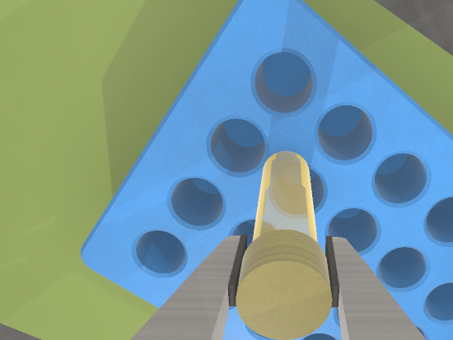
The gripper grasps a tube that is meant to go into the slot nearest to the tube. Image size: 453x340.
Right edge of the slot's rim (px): [324, 193]
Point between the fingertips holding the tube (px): [286, 243]
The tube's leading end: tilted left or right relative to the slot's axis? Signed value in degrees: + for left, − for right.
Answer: 1.1
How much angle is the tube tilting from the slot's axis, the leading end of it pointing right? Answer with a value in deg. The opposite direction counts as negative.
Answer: -1.1
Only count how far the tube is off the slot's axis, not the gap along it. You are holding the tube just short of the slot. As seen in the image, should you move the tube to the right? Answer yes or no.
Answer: Yes
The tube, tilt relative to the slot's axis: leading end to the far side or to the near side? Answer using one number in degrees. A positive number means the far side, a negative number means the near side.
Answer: -1.2
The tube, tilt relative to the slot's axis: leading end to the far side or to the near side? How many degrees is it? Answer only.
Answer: Near side, 1.2 deg
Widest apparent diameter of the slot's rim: 52 px
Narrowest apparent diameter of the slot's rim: 49 px
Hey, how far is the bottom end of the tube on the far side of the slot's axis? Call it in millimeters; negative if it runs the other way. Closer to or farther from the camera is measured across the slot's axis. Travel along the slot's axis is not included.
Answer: -7
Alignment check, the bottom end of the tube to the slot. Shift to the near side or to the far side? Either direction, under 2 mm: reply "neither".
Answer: Far side
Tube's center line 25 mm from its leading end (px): [285, 201]
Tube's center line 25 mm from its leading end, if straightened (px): [284, 199]
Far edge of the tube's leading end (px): [285, 192]
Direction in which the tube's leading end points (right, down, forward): [-0.03, -0.49, 0.87]
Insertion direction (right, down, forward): [-0.02, -0.47, 0.88]
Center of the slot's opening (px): [298, 192]
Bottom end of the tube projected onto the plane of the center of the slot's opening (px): [286, 171]
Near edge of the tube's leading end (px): [286, 152]
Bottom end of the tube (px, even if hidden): [286, 172]
